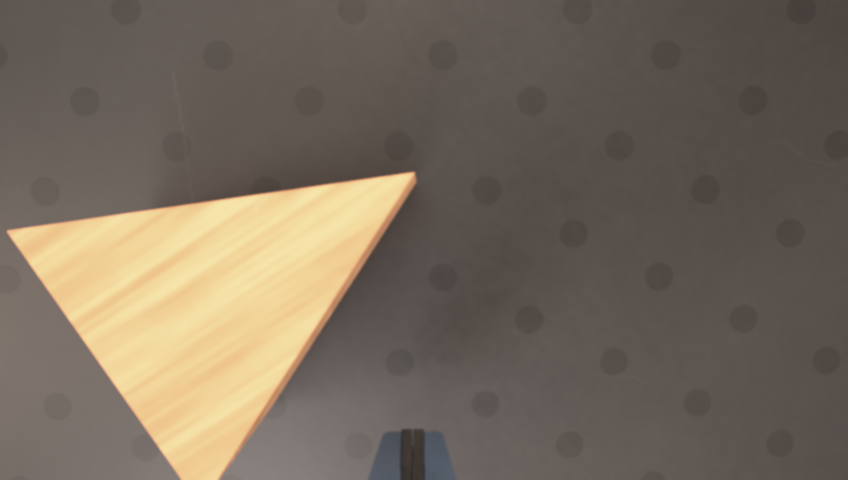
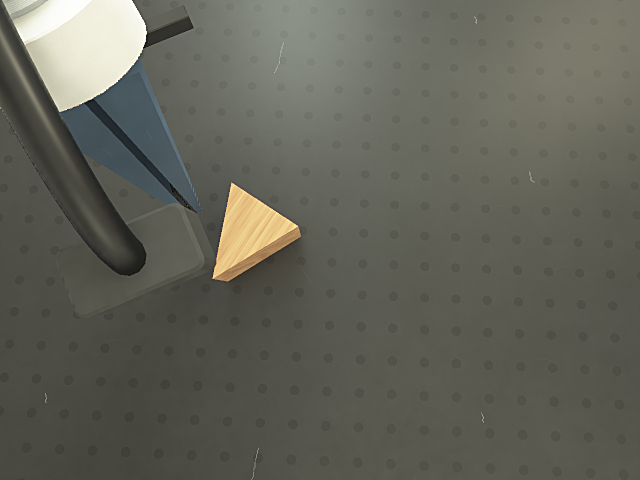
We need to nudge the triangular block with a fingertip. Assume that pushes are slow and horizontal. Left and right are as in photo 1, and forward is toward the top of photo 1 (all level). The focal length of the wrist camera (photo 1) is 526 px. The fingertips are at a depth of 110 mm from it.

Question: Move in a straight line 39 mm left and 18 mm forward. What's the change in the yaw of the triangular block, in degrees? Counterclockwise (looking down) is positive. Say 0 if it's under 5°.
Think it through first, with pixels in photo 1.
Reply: The push goes from (413, 447) to (225, 362).
In photo 1, it goes mostly left.
The center of mass is at (250, 284).
The push's line passes below the center of mass.
Pushing left, below the center of mass, turns it clockwise.
Answer: -32

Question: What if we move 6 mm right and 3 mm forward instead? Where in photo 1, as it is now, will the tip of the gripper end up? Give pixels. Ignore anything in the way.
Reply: (441, 435)

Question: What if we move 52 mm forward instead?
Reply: (412, 197)

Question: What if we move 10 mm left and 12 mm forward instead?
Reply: (363, 391)
